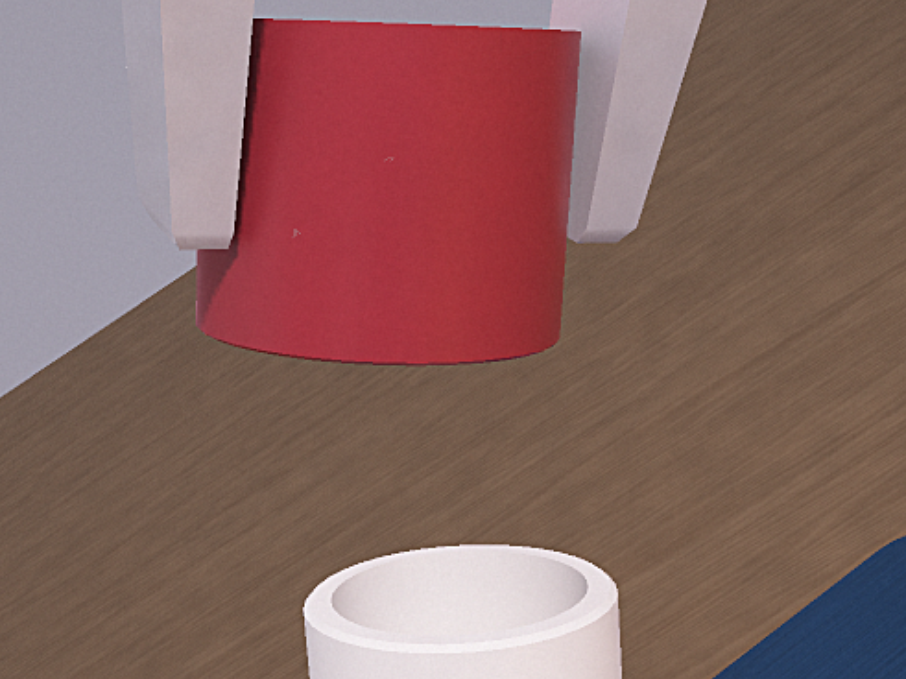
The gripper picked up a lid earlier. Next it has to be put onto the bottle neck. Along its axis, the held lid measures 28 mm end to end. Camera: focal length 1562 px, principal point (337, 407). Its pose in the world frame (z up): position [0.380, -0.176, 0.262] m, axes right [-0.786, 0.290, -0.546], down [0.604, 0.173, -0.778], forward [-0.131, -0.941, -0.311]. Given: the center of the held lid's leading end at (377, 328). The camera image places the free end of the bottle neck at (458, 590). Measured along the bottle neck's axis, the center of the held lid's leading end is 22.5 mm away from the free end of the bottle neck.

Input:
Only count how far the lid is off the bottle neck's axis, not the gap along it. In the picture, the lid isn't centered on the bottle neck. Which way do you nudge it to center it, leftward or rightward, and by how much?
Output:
Rightward, 5.7 mm
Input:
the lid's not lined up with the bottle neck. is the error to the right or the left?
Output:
to the left
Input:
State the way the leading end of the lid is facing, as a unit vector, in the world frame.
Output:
[0.58, -0.06, -0.81]
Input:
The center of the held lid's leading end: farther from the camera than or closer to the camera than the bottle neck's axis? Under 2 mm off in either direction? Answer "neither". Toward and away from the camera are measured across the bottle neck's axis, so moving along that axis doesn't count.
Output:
Farther
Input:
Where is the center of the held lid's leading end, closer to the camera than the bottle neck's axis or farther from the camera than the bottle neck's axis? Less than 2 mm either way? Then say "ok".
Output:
Farther
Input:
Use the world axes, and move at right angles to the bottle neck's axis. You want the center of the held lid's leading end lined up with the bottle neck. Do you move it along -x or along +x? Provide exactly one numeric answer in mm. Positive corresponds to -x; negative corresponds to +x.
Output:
+1.6
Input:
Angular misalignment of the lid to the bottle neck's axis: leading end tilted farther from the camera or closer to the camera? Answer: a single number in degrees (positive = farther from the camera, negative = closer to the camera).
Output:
+1
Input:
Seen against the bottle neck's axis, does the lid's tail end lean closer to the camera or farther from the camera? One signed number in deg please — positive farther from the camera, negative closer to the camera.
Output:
-1
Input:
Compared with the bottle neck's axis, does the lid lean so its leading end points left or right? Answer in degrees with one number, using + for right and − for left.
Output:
-7
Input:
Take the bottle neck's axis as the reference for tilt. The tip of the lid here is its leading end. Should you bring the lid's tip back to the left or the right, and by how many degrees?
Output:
The right, 7°
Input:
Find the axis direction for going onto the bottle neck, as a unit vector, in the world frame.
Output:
[0.50, 0.00, -0.87]
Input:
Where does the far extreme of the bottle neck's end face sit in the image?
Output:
(452, 546)
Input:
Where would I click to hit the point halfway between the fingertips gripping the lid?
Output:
(390, 231)
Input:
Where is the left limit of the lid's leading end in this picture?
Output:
(196, 321)
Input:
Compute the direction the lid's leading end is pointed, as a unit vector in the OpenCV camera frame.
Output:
[-0.04, 0.97, 0.23]
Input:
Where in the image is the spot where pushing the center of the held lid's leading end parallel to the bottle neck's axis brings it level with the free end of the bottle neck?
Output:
(395, 558)
